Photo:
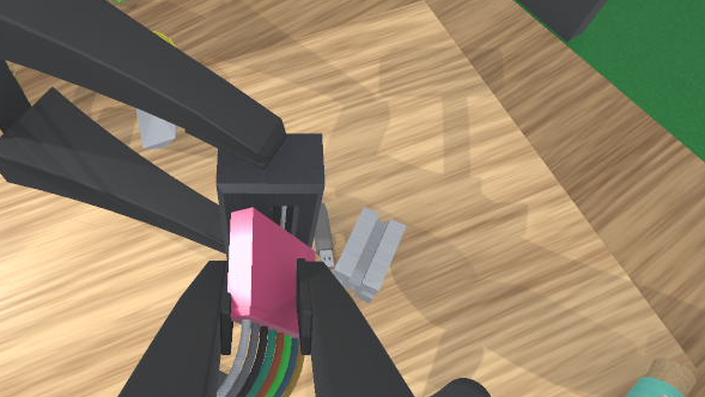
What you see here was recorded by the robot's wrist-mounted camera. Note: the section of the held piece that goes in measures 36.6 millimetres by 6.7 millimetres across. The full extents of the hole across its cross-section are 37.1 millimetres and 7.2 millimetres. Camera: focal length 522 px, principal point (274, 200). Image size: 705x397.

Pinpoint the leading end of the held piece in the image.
(276, 232)
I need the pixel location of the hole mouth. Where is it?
(283, 235)
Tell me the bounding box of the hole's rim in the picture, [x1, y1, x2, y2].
[270, 205, 299, 259]
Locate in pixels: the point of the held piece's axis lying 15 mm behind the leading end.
(276, 284)
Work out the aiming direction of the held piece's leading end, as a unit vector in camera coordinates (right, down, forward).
[0.00, -0.90, 0.43]
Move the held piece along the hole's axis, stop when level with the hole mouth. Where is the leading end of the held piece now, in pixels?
(276, 222)
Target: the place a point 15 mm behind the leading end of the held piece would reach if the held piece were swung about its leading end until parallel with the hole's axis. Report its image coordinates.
(277, 283)
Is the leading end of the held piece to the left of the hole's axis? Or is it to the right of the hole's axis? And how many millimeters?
2 mm left
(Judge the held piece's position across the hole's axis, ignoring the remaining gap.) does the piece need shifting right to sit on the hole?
yes
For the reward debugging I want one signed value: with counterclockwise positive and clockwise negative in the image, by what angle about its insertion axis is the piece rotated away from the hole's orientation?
31°
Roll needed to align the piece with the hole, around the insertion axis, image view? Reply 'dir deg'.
cw 31
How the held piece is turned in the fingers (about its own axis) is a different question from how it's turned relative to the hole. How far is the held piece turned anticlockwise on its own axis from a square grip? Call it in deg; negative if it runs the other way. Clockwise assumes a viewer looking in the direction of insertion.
31
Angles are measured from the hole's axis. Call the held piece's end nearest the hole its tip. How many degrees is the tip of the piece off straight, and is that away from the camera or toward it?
3°, toward the camera
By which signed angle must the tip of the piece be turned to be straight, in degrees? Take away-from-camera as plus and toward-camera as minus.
+3°
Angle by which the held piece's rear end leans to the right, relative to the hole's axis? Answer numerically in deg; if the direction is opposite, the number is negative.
-1
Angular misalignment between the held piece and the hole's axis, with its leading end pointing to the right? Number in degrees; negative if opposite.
1
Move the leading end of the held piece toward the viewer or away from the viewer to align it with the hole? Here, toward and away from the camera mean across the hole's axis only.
away
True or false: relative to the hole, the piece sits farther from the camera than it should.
False
